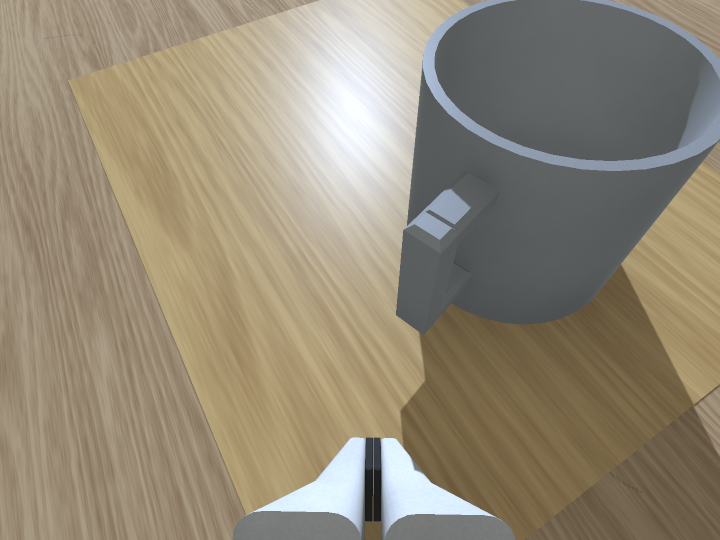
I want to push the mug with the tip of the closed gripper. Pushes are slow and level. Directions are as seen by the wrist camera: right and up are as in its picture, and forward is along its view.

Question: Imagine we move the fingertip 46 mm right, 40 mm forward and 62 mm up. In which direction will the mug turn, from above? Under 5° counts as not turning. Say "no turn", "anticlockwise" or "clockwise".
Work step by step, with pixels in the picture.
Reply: The push goes from (373, 461) to (482, 265).
In the picture, it goes mostly up.
The center of mass is at (518, 190). Projected to the push's height, it's at (502, 233).
The push's line passes through the center of mass.
Pushing up, through the center of mass, slides it with almost no turn.
Answer: no turn

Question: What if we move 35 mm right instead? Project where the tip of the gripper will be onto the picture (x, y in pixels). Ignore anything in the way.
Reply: (482, 461)
